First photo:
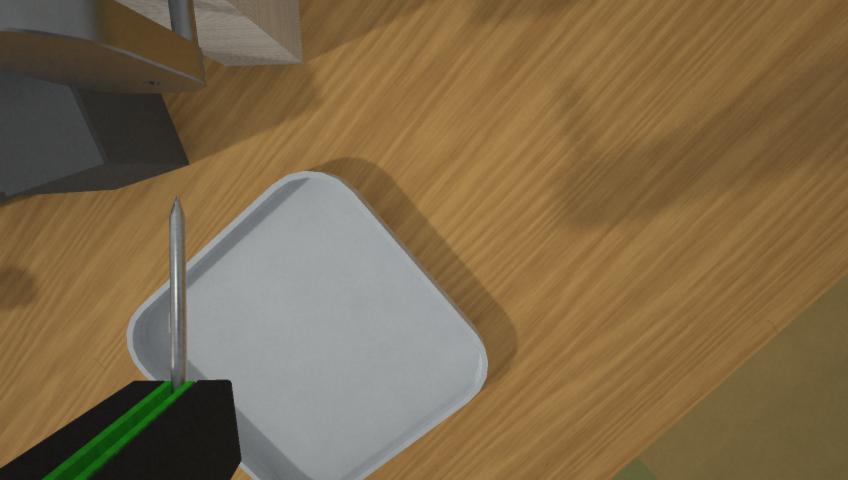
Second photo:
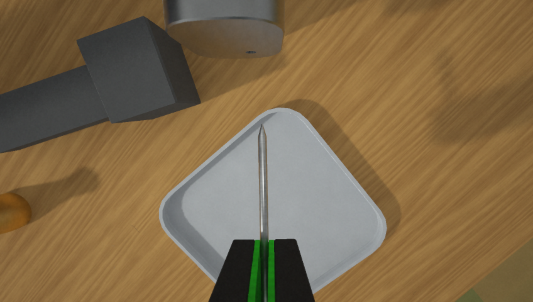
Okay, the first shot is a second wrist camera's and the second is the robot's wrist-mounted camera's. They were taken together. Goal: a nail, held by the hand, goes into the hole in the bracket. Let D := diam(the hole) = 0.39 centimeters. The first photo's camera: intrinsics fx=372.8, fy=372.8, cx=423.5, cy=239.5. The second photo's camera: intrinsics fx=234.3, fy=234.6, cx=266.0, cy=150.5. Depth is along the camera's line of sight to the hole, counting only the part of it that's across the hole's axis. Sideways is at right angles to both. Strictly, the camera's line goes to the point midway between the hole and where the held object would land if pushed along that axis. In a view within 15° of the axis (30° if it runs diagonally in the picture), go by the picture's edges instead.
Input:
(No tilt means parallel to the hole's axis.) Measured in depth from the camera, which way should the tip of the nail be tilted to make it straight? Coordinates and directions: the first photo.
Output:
Toward the camera
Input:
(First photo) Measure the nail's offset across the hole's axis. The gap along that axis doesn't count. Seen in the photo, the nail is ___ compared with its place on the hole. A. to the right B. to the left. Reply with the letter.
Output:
A
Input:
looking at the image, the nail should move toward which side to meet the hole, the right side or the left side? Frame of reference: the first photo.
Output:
the left side
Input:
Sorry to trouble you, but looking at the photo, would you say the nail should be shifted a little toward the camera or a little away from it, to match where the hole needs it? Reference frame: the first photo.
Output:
away
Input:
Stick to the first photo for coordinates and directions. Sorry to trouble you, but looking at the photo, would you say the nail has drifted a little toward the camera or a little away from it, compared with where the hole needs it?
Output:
toward
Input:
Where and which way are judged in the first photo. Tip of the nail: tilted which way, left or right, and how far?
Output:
6.5° to the right
